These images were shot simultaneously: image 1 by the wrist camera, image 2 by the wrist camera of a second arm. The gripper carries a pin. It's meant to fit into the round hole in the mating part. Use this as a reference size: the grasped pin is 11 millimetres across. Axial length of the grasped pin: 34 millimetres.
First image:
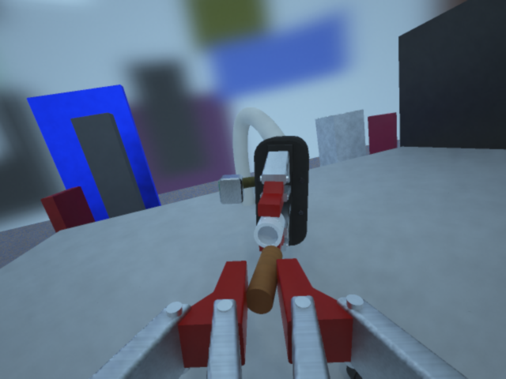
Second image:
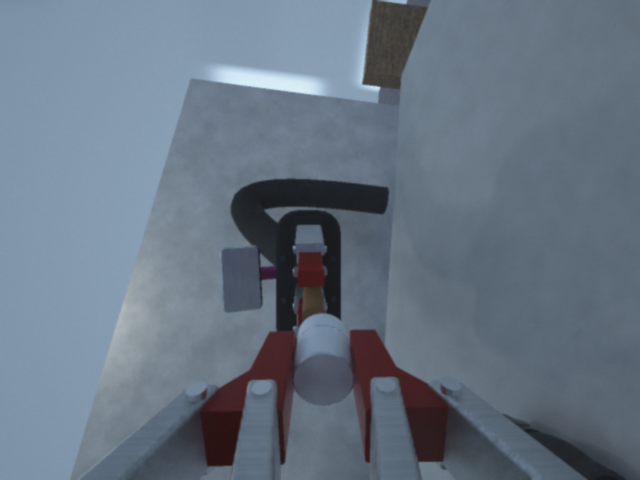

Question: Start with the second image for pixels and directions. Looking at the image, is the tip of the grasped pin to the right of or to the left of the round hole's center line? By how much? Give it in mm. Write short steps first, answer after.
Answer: Leading end at [313, 317], round hole at [322, 335]
Gap along the axis ≈ 28.0 mm
Pushed straight in, it lands at [311, 352]
Its miss has a component of 10.3 px to the left
Scale that way ≈ 2.61 px/mm
Offset = 10.3 / 2.61 = 3.9 mm
Answer: left, 3.9 mm
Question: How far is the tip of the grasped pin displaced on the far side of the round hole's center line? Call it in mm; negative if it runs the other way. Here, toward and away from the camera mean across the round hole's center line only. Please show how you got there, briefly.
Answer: The second image: leading end at [313, 317], round hole at [322, 335]
The first image: leading end at [271, 255], round hole at [267, 235]
Let g be the gap along the axis, d the offset away from the second image's camera, and s the offset to the right in the second image
s ≈ -4.0 mm
In the second image it looks 8.6 mm out along the axis: 0.52 g - 0.85 d - 0.03 s = 8.6
In the first image it looks 5.3 mm across the axis (right is positive): 0.94 d + 0.34 s = 5.3
Solving: g = 27.9 mm, d = 7.1 mm
Answer: 7.1
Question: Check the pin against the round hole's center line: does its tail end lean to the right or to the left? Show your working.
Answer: Leading end at [313, 317]
30 mm back along its center line: [312, 292]
If it were straight, that would be at [314, 292]
The difference has a component of 1.9 px to the left
At about 1.69 px/mm, that's 1.9 / 1.69 = 1.1 mm
Its tail end leans asin(1.1 / 30) = 2° that way, so its leading end points to the right
Answer: left
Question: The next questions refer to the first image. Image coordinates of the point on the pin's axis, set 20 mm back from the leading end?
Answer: [265, 279]
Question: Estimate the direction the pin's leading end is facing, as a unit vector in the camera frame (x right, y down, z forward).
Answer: [0.23, -0.23, 0.94]
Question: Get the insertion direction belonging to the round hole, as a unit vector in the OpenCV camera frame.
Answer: [0.22, -0.27, 0.94]
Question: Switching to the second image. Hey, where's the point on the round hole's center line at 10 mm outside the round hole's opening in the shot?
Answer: [322, 322]
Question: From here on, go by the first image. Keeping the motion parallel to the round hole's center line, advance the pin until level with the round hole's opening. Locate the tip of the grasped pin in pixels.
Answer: [278, 230]
